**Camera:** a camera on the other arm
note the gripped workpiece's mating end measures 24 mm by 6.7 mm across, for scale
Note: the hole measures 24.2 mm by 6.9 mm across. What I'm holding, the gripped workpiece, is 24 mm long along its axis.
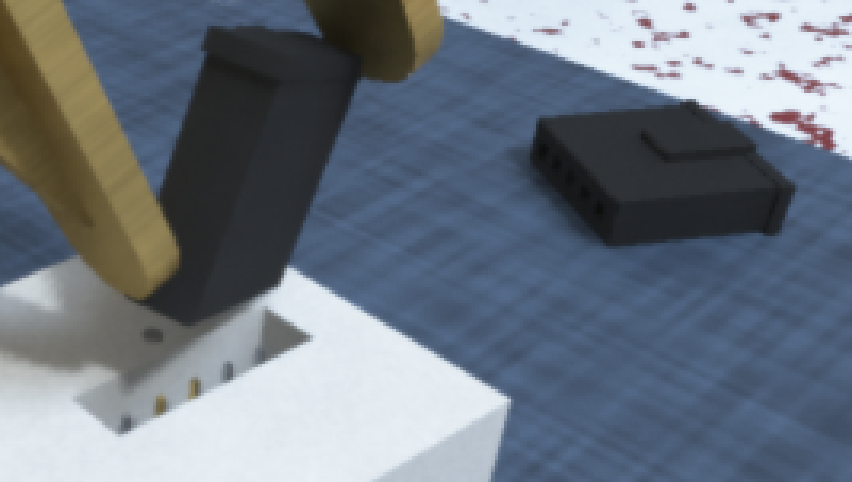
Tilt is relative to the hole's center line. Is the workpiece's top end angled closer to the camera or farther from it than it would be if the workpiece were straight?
It's angled farther from the camera.
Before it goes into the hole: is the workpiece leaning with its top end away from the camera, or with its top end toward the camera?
away
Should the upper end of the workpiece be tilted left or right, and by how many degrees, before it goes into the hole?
Left, 15.6 degrees
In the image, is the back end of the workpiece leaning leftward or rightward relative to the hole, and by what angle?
Rightward, 15.6°
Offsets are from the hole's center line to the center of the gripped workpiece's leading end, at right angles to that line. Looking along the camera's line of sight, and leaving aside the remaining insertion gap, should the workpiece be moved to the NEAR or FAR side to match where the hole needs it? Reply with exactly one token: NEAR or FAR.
NEAR
